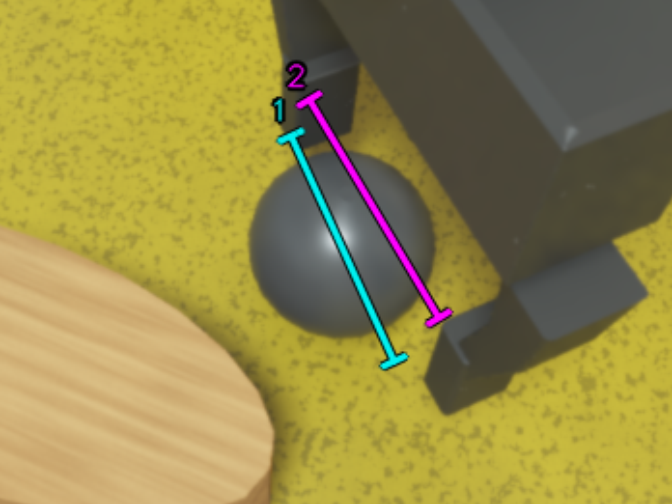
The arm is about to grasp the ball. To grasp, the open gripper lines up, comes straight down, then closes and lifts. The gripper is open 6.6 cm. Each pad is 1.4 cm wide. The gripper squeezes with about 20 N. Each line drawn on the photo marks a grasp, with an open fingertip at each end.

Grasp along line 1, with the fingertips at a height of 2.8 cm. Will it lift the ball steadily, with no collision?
Yes.
